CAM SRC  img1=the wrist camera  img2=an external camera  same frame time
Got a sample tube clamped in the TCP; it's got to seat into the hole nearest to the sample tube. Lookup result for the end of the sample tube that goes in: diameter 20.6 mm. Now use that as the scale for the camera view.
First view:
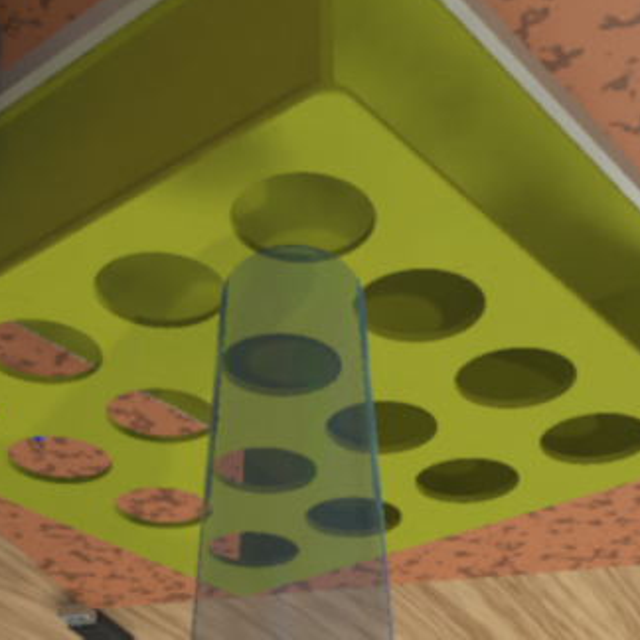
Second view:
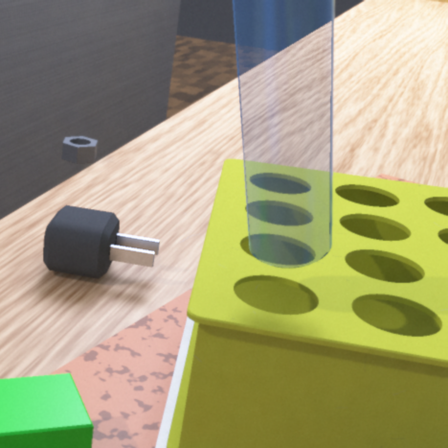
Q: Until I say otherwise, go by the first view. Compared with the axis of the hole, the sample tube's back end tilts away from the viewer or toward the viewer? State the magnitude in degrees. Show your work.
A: If it were straight, the sample tube would be seen about 56° from end-on
It's seen about 38° from end-on
Its back end leans 56 - 38 = 18° toward the viewer, so its tip points away from the viewer
Final answer: 18° toward
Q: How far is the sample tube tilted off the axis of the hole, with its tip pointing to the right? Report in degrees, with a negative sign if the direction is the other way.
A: -1
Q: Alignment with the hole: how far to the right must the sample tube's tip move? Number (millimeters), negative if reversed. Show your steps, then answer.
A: Tip at (292, 298), hole at (302, 219)
Gap along the axis ≈ 14.6 mm
Pushed straight in, it lands at (293, 219)
Its miss has a component of 9.1 px to the left
Scale that way ≈ 6.52 px/mm
Offset = 9.1 / 6.52 = 1.4 mm
Final answer: 1.4
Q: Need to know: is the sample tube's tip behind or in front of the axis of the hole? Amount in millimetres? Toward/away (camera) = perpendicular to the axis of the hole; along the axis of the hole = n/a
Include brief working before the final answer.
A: The first view: tip at (292, 298), hole at (302, 219)
The second view: tip at (290, 246), hole at (275, 294)
Let g be the gap along the axis, d the offset away from the first view's camera, and s the offset to the right in the first view
s ≈ -1.4 mm
In the first view it looks 11.4 mm out along the axis: 0.79 g + 0.62 d = 11.4
In the second view it looks 1.1 mm across the axis (right is positive): 0.59 d - 0.81 s = 1.1
Solving: g = 14.5 mm, d = -0.1 mm
Final answer: 0.1 mm in front
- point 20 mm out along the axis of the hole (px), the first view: (301, 331)
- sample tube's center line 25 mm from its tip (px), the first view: (292, 424)
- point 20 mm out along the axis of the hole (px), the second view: (290, 225)
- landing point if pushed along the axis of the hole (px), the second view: (279, 296)
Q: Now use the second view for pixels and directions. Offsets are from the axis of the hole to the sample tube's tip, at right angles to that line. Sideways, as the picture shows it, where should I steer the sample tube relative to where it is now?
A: Further left
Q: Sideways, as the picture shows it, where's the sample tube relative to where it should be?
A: Too far right
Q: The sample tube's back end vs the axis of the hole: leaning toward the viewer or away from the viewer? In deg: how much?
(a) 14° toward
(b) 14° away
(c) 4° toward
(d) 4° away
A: a
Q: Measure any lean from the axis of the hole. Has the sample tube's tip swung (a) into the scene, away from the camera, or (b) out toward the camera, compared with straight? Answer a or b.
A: a
